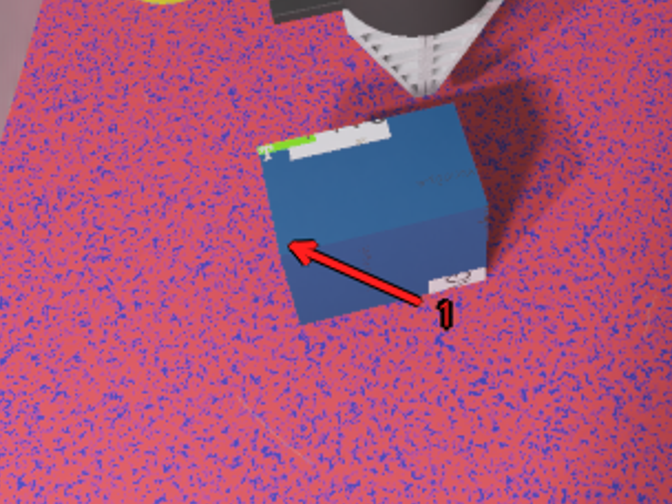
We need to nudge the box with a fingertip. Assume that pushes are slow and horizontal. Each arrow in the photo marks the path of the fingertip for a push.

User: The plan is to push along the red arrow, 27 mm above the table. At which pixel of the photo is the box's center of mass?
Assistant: (375, 216)

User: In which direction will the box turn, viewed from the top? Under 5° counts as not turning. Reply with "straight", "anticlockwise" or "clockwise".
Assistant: clockwise
